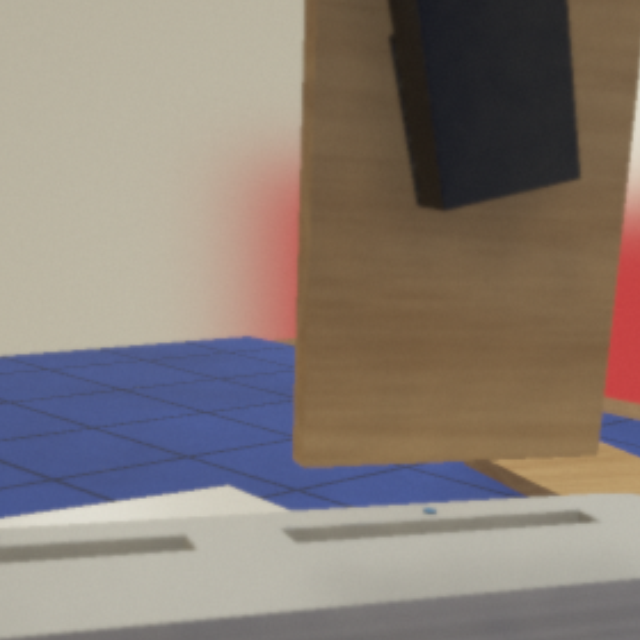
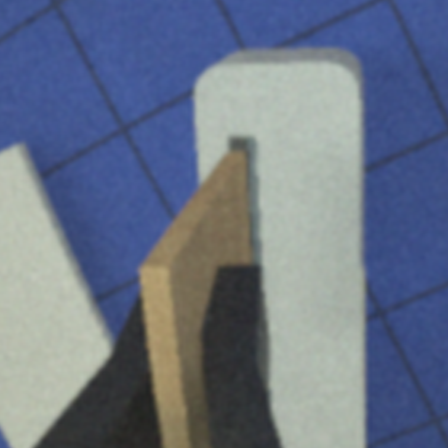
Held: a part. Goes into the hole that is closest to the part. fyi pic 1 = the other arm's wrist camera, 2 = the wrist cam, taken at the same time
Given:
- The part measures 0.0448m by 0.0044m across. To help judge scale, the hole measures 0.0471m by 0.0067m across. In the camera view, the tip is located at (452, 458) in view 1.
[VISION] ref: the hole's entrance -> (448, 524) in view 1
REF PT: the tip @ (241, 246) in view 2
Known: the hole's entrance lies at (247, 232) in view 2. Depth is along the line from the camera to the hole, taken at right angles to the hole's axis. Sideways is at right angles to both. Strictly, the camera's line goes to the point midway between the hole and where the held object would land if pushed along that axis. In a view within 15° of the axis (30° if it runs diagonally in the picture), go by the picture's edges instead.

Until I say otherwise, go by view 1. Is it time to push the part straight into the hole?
Yes. It's lined up and straight, so slide it straight in.
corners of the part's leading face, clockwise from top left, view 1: (292, 460), (582, 449), (597, 456), (303, 468)
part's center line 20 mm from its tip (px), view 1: (462, 311)
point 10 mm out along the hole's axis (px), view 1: (453, 455)
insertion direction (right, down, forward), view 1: [-0.08, 0.94, 0.34]
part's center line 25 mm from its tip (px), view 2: (222, 288)
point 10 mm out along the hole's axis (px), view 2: (240, 246)
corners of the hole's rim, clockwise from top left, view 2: (228, 136), (256, 136), (266, 321), (240, 321)
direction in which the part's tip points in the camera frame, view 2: [0.00, -0.42, 0.91]
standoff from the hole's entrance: 9.6 mm
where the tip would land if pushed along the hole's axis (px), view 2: (247, 232)
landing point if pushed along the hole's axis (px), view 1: (447, 524)
